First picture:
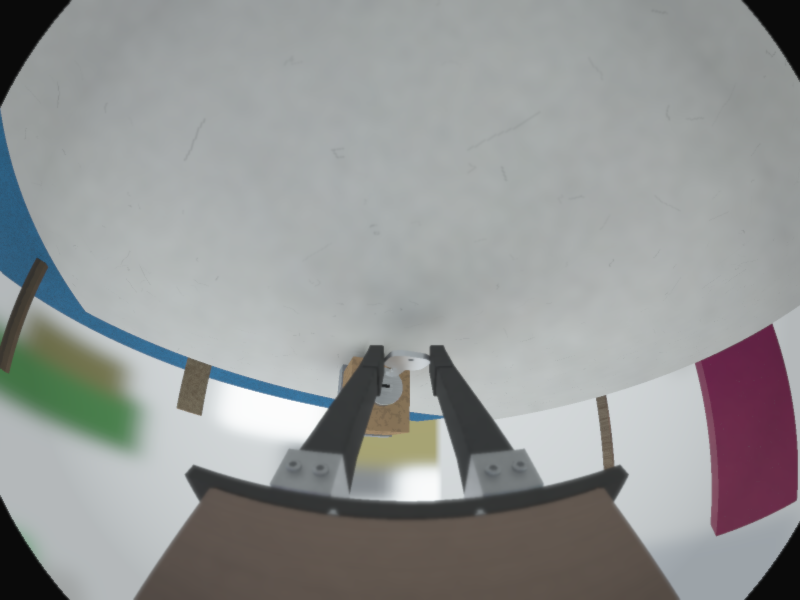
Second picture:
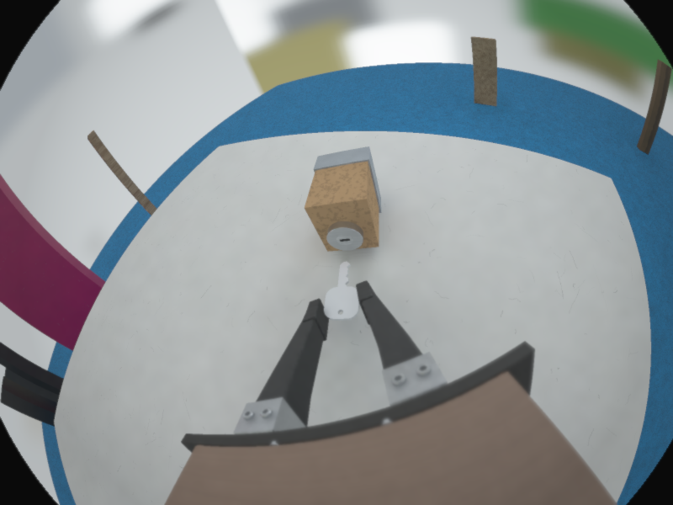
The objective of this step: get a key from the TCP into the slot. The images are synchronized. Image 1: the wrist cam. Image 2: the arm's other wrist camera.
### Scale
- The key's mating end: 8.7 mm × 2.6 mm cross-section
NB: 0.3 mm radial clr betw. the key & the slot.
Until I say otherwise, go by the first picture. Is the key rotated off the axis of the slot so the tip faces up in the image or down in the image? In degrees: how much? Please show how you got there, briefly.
Tip at (390, 374)
50 mm back along its center line: (414, 354)
If it were straight, that would be at (415, 354)
The difference has a component of 0.2 px down in the image
At about 1.58 px/mm, that's 0.2 / 1.58 = 0.1 mm
Its tail end leans asin(0.1 / 50) = 0° that way
Answer: 0 degrees

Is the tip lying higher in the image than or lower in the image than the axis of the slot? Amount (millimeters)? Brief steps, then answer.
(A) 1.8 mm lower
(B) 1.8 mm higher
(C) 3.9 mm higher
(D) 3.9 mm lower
Tip at (390, 374), slot at (384, 385)
Gap along the axis ≈ 21.0 mm
Pushed straight in, it lands at (382, 381)
Its miss has a component of 4.6 px up in the image
Scale that way ≈ 1.18 px/mm
Offset = 4.6 / 1.18 = 3.9 mm
Answer: C

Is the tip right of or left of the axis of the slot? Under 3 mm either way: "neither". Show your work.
Tip at (390, 374), slot at (384, 385)
Gap along the axis ≈ 21.0 mm
Pushed straight in, it lands at (382, 381)
Its miss has a component of 1.9 px left
Scale that way ≈ 1.18 px/mm
Offset = 1.9 / 1.18 = 1.6 mm
Answer: neither
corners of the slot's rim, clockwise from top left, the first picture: (379, 383), (389, 384), (389, 388), (378, 387)
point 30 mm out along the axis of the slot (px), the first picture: (395, 377)
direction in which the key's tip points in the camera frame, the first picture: [-0.34, 0.47, 0.82]
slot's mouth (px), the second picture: (344, 240)
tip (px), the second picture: (345, 262)
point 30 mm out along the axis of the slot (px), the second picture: (341, 269)
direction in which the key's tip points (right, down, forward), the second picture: [0.08, -0.81, 0.58]
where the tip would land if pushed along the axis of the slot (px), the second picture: (347, 242)
